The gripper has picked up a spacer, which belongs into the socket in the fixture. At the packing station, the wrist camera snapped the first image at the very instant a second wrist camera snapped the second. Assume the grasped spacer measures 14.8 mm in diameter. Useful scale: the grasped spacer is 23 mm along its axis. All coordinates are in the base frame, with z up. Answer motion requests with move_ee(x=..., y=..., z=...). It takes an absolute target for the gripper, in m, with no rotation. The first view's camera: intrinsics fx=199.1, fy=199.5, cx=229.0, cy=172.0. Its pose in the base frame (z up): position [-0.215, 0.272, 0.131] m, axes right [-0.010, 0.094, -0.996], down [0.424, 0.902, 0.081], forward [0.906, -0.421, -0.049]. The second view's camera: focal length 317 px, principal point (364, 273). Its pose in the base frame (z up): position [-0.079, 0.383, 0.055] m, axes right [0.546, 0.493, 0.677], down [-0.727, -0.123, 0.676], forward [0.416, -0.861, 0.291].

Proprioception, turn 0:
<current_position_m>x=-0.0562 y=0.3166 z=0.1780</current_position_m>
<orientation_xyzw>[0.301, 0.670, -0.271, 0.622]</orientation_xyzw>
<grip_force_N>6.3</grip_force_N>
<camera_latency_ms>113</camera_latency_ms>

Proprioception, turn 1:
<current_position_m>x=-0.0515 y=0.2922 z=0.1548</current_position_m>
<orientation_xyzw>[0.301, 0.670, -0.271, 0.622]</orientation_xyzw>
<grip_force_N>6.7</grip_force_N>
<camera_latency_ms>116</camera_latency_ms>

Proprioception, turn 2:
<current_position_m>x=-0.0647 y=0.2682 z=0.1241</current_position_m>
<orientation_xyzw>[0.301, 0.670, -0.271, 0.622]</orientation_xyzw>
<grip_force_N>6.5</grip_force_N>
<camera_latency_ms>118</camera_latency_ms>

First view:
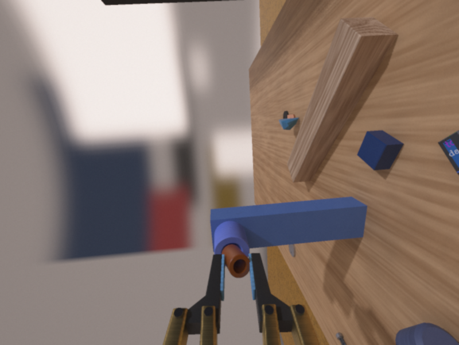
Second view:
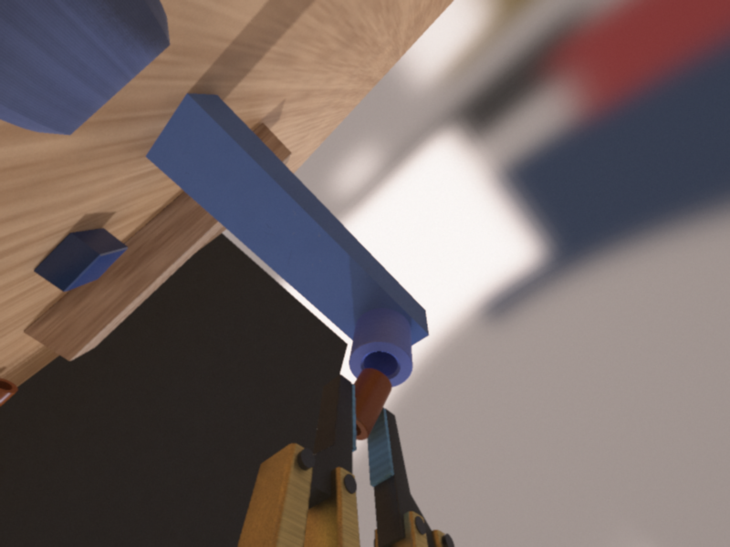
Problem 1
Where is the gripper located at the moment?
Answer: x=-0.0647 y=0.2682 z=0.1241
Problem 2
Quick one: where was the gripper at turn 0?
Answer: x=-0.0562 y=0.3166 z=0.1780
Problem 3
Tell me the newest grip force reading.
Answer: 6.5 N
